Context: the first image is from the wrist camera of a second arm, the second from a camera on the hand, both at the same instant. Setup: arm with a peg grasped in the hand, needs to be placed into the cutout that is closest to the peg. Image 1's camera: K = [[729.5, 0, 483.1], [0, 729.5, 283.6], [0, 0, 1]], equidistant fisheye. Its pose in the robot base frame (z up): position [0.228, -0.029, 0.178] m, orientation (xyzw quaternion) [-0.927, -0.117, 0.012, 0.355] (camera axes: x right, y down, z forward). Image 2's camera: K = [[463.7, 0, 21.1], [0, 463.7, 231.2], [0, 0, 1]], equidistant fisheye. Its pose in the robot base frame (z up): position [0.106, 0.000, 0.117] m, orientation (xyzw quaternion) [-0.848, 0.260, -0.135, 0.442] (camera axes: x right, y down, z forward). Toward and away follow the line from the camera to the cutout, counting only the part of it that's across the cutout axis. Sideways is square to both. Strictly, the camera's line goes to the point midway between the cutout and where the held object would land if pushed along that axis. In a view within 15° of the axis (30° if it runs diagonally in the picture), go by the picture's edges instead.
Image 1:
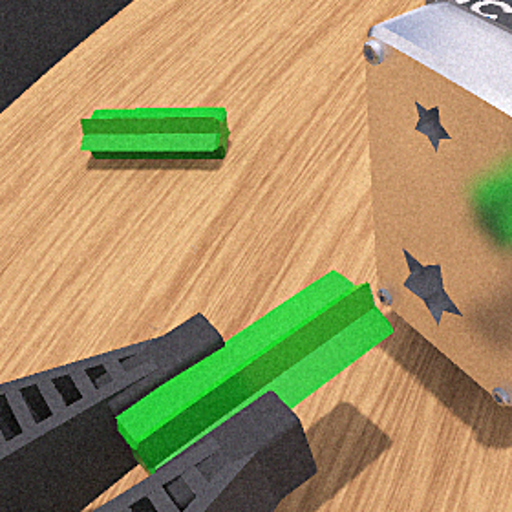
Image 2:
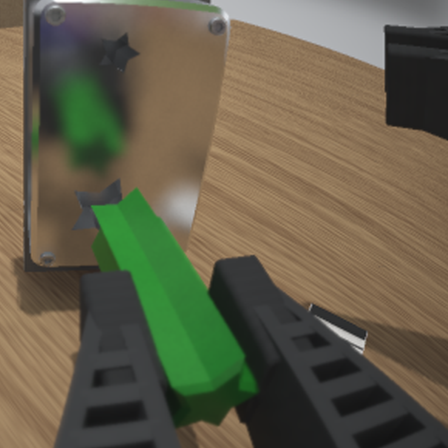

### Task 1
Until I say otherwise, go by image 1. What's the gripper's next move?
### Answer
Swing the peg's rear end 4.0° to the far side, pivoting on its tip. Twist it 4.5° clockwise, as seen from its rear end. Move the peg 5.2 mm toward the bottom of the picture and 7.9 mm to the far side. Then guide it straight in.
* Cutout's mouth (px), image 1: [428, 288]
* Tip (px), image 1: [364, 305]
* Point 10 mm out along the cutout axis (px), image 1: [398, 308]
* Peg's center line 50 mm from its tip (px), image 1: [186, 433]
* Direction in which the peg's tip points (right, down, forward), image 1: [0.65, -0.50, 0.56]
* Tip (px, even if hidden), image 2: [121, 220]
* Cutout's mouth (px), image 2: [104, 210]
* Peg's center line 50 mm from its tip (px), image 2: [193, 357]
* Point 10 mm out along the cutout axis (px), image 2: [110, 228]
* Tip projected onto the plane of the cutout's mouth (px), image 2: [107, 184]
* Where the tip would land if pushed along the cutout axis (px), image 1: [428, 262]
